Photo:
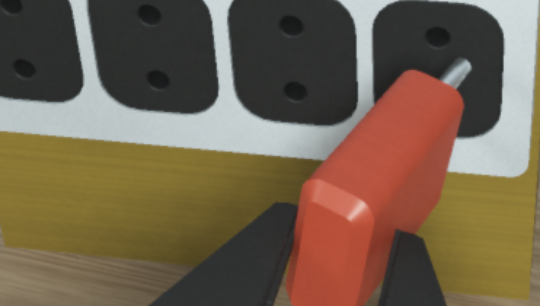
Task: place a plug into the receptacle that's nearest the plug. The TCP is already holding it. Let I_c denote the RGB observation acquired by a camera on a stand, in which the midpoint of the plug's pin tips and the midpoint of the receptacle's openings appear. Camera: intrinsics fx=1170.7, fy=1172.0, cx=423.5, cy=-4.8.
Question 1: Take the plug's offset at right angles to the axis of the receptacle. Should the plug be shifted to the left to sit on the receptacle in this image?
Yes
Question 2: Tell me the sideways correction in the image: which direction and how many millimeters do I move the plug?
Left, 5.4 mm
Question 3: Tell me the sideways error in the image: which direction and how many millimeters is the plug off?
Right, 5.4 mm
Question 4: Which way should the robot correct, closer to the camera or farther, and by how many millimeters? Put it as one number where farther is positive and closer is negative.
-1.4 mm
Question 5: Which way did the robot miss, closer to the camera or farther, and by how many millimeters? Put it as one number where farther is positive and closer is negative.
+1.4 mm
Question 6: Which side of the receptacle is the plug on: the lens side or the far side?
the far side
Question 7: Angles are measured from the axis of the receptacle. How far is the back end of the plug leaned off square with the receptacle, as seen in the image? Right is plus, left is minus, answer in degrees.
-18°
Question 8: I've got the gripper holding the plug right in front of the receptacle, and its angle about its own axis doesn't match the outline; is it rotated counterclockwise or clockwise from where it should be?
It's rotated 11° clockwise from where it should be.
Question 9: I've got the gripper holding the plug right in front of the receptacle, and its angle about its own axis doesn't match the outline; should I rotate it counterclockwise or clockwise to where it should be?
Rotate it 11° counterclockwise.
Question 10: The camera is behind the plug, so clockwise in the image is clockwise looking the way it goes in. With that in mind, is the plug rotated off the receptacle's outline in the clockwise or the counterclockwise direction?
It's rotated off in the clockwise direction.
